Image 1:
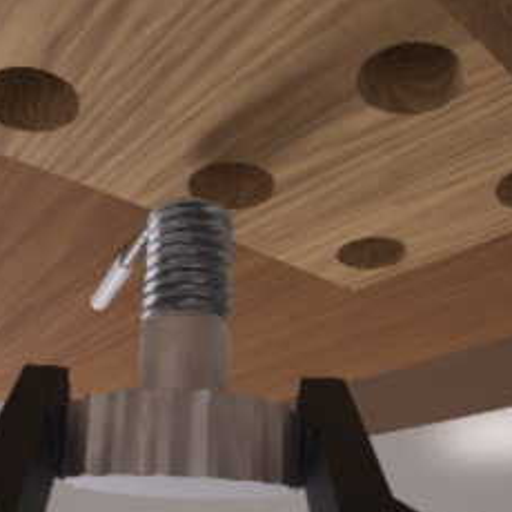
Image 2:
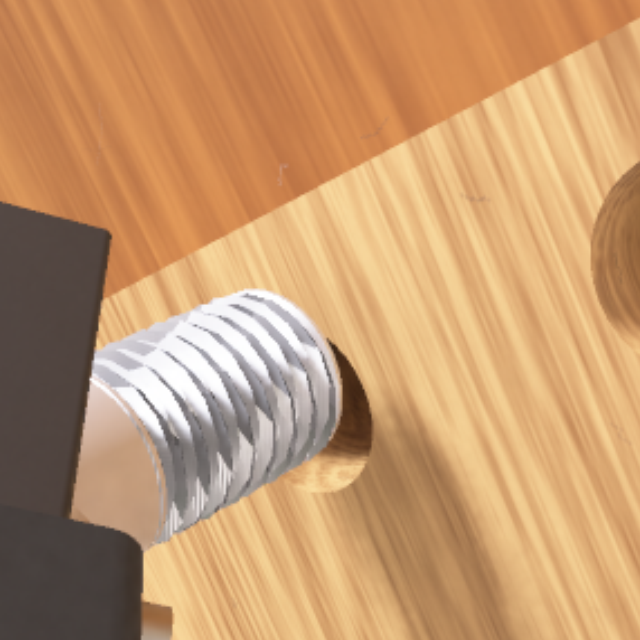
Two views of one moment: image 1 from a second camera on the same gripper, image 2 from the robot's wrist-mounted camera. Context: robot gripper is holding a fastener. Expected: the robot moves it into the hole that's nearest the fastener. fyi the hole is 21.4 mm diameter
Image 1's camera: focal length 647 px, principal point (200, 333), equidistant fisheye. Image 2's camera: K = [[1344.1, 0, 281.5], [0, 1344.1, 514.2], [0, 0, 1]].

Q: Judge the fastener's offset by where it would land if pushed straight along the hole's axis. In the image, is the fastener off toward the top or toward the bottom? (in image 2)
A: Top

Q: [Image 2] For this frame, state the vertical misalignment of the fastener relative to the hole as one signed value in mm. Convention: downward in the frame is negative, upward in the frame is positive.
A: +4.6 mm

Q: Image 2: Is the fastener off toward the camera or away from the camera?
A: toward the camera
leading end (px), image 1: (191, 217)
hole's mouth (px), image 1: (232, 187)
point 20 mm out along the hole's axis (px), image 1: (230, 262)
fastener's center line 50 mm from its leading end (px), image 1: (182, 432)
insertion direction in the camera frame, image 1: [0.04, -0.94, 0.33]
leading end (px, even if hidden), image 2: (274, 374)
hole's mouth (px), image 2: (298, 408)
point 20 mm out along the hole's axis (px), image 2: (181, 471)
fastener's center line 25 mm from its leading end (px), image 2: (107, 458)
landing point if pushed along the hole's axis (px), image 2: (324, 349)
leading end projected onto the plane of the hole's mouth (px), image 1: (193, 185)
